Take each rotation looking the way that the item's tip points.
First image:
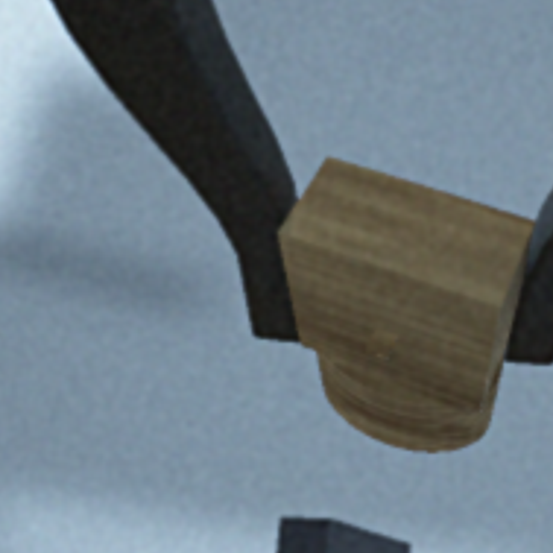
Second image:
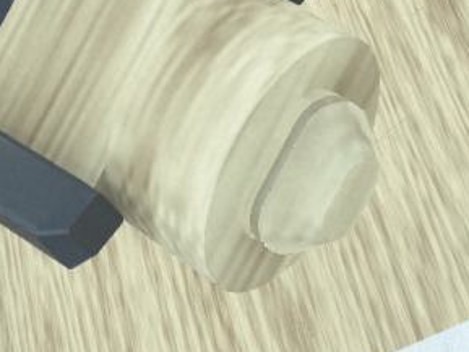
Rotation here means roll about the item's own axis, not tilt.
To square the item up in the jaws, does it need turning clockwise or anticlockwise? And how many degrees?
Anticlockwise, 18°
